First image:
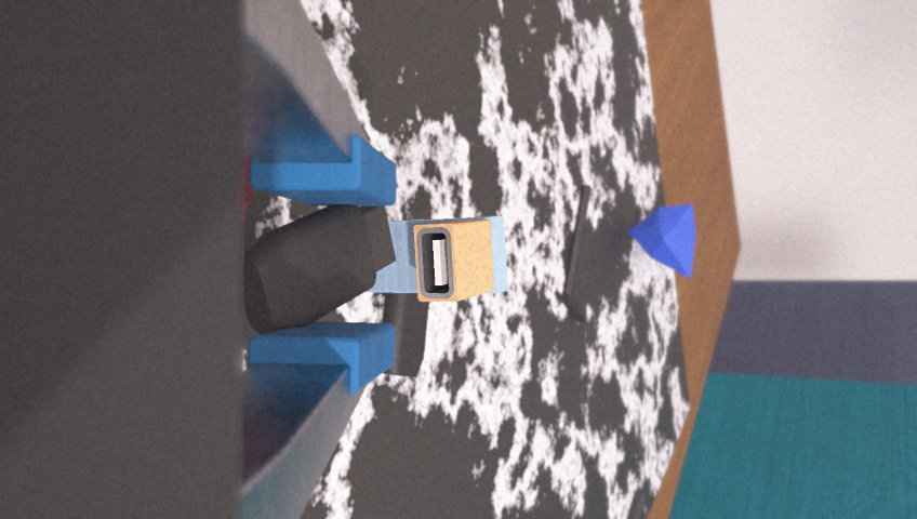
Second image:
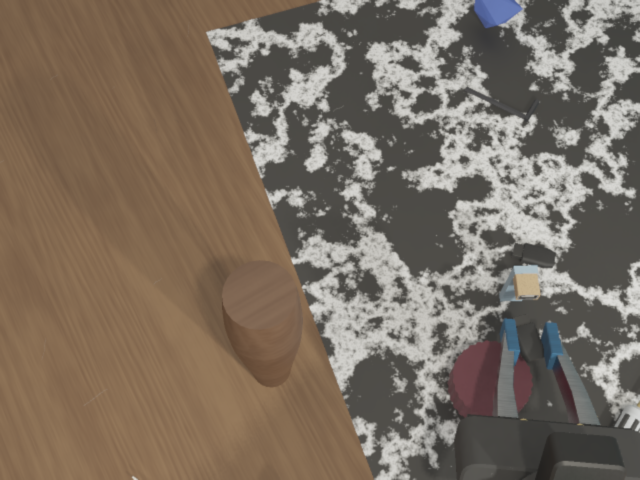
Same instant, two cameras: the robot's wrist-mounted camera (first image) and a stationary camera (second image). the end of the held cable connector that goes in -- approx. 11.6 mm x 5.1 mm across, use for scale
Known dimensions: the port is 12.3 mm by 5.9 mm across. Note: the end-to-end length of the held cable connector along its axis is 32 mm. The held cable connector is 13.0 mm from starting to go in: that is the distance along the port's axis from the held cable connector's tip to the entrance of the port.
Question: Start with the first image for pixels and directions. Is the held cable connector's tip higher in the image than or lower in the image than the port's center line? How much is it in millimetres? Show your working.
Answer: Tip at x=381, y=232, port at x=435, y=263
Gap along the axis ≈ 13.0 mm
Pushed straight in, it lands at x=417, y=228
Its miss has a component of 37.0 px toward the top of the picture
Scale that way ≈ 4.89 px/mm
Offset = 37.0 / 4.89 = 7.6 mm
Answer: Higher, 7.6 mm
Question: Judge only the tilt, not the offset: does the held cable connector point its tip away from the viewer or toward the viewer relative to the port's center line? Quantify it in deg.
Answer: Toward, 7°
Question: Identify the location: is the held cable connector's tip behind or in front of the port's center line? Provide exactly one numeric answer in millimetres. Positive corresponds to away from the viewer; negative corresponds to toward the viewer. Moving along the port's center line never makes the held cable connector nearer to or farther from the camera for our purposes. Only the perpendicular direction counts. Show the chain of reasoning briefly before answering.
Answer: The first image: tip at x=381, y=232, port at x=435, y=263
The second image: tip at x=519, y=316, port at x=528, y=297
Let g be the gap along the axis, d the offset away from the first image's camera, and s the offset downward in the first image
s ≈ -7.6 mm
In the first image it looks 9.1 mm out along the axis: 0.53 g + 0.85 d + 0.04 s = 9.1
In the second image it looks 12.7 mm out along the axis: 0.93 g + 0.35 d + 0.06 s = 12.7
Solving: g = 13.0 mm, d = 2.9 mm
Answer: +2.9
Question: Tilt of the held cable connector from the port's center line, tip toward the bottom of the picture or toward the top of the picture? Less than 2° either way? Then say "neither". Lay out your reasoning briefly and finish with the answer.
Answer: Tip at x=381, y=232
30 mm back along its center line: x=264, y=291
If it were straight, that would be at x=269, y=245
The difference has a component of 44.8 px toward the bottom of the picture
At about 6.29 px/mm, that's 44.8 / 6.29 = 7.1 mm
Its tail end leans asin(7.1 / 30) = 14° that way, so its tip points toward the top of the picture
Answer: Up
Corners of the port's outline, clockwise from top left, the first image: x=421, y=233, x=445, y=232, x=449, y=293, x=424, y=293
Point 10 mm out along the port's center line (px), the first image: x=408, y=268
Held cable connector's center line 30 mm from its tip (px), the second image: x=534, y=356
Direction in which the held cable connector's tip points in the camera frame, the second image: [-0.27, -0.90, 0.33]
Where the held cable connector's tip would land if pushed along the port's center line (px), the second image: x=516, y=299
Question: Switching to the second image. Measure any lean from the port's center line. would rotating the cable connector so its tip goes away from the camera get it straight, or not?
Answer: yes
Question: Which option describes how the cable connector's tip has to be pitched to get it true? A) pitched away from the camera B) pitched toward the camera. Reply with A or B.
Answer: A
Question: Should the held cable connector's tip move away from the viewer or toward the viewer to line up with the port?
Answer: Toward
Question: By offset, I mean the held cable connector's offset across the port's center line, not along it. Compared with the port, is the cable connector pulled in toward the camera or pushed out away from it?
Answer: Pushed out
